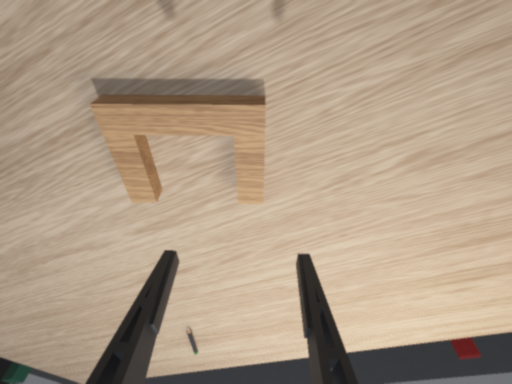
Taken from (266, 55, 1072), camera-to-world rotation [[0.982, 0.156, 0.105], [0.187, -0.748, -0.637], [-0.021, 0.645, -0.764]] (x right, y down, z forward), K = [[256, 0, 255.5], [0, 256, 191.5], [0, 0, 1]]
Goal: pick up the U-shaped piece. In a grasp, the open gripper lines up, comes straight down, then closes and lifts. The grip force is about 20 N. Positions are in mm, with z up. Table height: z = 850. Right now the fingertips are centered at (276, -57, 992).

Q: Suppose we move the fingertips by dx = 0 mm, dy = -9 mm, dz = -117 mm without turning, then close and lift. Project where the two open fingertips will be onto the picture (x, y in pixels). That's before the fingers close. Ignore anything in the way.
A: (211, 152) and (280, 154)

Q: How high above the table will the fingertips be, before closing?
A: 25 mm

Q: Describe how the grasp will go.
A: The fingers miss it, and close on air.

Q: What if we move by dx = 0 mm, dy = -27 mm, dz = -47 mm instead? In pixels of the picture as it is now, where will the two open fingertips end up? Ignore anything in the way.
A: (194, 224) and (279, 226)

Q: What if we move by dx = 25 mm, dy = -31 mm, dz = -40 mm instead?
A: (226, 239) and (311, 241)
